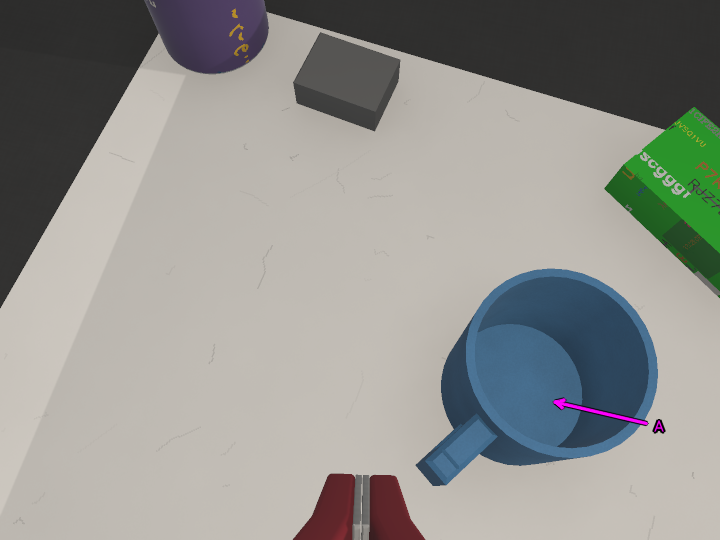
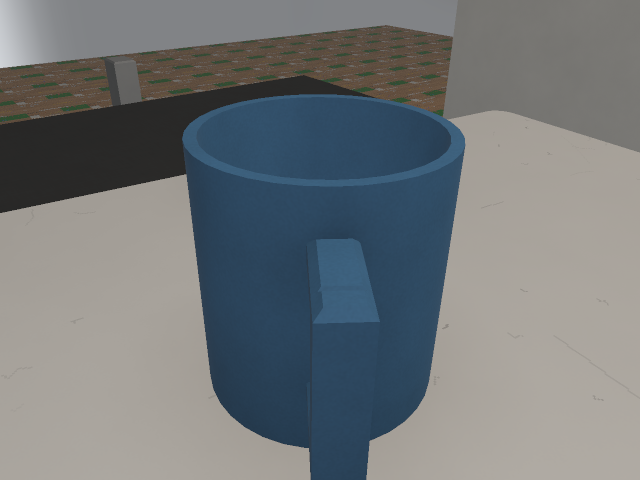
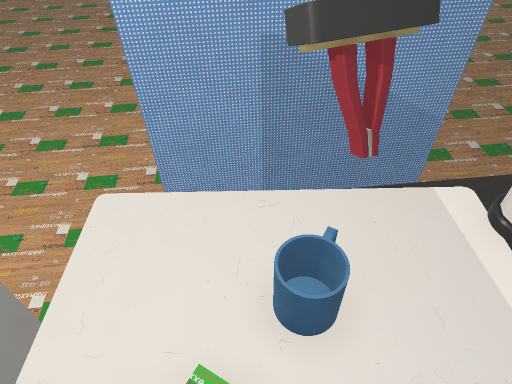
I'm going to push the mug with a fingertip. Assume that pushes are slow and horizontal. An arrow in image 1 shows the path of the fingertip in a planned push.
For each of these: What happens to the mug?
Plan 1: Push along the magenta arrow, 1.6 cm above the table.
It slides along with almost no turn.
